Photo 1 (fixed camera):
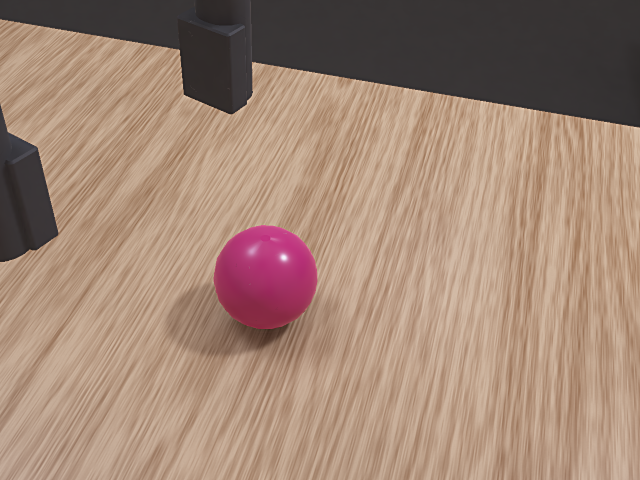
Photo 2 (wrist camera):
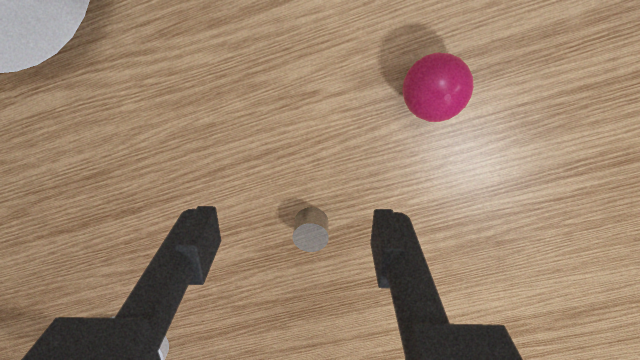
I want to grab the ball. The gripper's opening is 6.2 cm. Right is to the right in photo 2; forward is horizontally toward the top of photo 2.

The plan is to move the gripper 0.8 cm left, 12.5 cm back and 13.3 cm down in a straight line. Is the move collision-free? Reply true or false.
true
